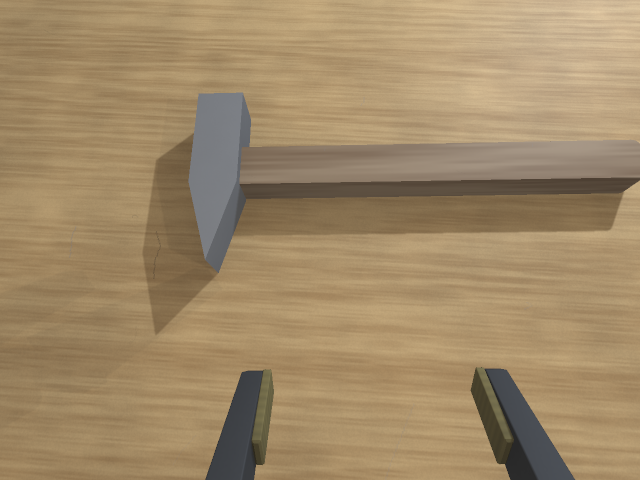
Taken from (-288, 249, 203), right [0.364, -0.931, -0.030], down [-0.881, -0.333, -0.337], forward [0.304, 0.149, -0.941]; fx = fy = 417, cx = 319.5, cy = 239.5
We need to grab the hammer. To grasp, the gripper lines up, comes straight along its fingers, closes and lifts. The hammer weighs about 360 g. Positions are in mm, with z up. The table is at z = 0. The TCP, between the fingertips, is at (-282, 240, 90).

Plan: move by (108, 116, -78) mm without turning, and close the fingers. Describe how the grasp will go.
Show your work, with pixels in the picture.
Open fingertips: (177, 110) and (269, 107)
Their height above the table: 13 mm
Way in: clear.
The fingers overlap it by 22 mm from their tips.
Width at the pads: 23 mm
Once gripped, the pads press on it head-on.
Weight: about 360 g
Center of mass: (248, 166)
The pads can hold that.
Answer: It's held firmly, and lifts cleanly.

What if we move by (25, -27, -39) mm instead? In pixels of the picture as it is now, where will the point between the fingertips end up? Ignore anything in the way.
(457, 340)

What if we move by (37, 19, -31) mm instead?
(348, 258)

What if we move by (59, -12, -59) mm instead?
(430, 258)

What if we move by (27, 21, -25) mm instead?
(331, 278)

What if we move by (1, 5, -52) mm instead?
(348, 373)

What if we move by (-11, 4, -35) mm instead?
(341, 409)

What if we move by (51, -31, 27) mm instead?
(592, 201)

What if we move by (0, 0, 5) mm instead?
(373, 378)
